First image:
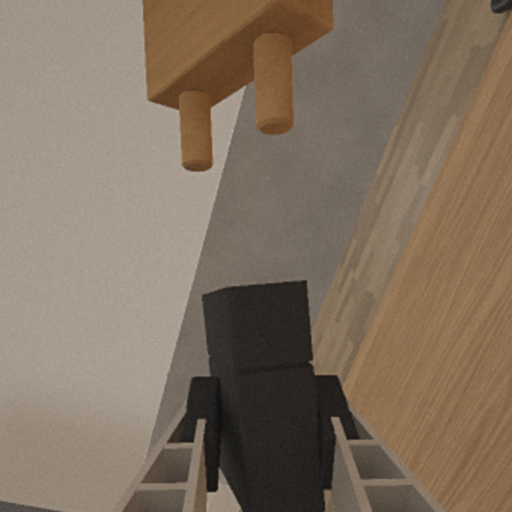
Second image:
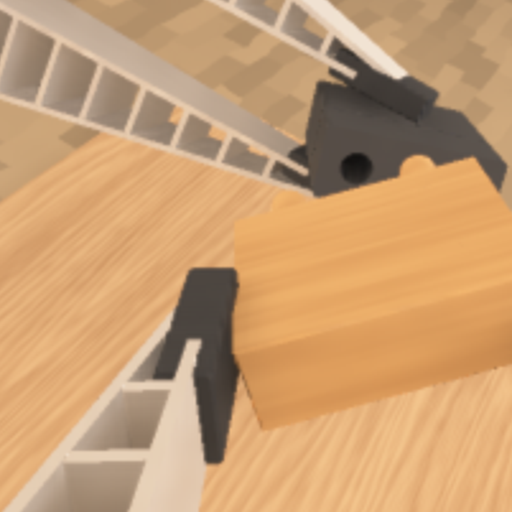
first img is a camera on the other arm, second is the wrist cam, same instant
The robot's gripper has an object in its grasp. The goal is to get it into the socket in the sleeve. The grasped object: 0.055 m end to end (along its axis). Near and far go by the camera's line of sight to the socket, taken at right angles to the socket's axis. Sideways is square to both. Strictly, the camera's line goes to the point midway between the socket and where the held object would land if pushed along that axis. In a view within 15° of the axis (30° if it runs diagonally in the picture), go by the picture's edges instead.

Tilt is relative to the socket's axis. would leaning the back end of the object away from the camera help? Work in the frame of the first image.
no
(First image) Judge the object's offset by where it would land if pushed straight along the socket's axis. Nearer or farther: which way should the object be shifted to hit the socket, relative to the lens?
Farther
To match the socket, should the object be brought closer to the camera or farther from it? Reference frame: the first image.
Farther
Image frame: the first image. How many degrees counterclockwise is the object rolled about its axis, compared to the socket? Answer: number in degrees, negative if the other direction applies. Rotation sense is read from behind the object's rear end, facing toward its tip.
27
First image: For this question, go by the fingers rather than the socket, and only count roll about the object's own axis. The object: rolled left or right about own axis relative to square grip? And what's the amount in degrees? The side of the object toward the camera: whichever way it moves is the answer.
Right, 12 deg
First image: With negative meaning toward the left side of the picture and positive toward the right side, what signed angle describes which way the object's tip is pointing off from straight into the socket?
-3°
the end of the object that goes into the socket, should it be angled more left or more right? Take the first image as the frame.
right
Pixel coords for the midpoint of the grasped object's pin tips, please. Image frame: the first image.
(232, 150)
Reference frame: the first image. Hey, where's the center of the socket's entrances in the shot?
(246, 288)
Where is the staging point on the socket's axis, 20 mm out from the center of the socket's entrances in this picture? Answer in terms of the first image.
(238, 202)
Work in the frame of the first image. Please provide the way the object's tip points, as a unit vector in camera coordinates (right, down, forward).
[0.04, 1.00, 0.05]
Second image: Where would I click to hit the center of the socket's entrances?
(410, 179)
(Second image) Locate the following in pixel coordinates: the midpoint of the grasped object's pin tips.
(353, 188)
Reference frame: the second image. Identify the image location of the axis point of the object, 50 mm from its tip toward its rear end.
(395, 330)
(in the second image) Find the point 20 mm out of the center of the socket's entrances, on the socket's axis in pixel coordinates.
(425, 210)
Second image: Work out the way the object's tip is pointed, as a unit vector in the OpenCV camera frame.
[-0.13, -0.44, 0.89]
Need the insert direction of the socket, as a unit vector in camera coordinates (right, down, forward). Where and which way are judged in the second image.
[-0.10, -0.37, 0.92]
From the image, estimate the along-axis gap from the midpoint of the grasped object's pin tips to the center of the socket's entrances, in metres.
0.027 m
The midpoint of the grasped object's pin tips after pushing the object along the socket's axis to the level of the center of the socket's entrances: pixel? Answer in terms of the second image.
(342, 149)
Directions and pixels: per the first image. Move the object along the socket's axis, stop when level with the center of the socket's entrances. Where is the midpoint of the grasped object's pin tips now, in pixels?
(245, 286)
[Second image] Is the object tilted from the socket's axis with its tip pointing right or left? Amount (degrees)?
0 deg
